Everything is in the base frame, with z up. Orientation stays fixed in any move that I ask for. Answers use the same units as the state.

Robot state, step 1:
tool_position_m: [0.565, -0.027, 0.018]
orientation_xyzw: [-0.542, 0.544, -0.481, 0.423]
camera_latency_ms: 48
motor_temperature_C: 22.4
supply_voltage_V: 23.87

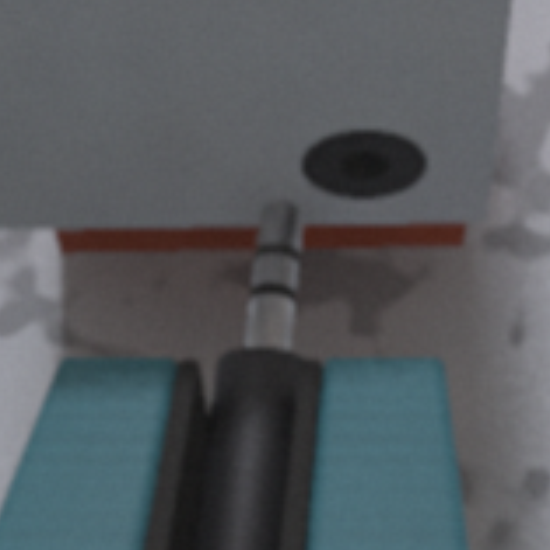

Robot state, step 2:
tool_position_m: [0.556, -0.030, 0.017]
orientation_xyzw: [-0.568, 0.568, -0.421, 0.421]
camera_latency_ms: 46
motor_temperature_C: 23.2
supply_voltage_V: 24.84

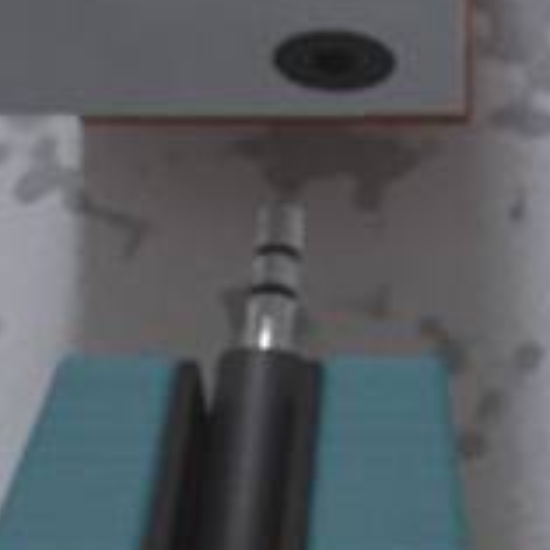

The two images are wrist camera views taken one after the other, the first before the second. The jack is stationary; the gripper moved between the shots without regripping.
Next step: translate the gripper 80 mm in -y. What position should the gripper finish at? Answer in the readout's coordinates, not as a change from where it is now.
[0.556, -0.110, 0.017]

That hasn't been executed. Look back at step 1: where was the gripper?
[0.565, -0.027, 0.018]

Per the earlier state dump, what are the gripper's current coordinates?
[0.556, -0.030, 0.017]
